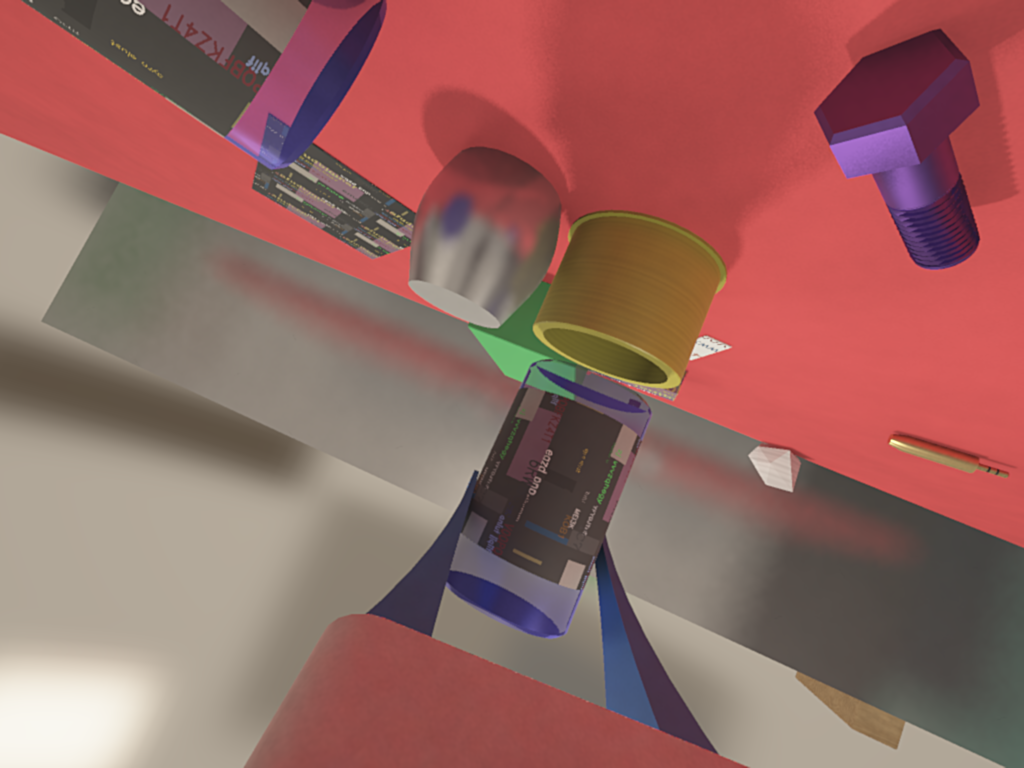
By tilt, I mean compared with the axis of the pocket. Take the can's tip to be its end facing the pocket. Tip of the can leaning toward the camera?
No

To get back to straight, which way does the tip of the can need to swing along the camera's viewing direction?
Toward the camera

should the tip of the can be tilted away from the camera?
no
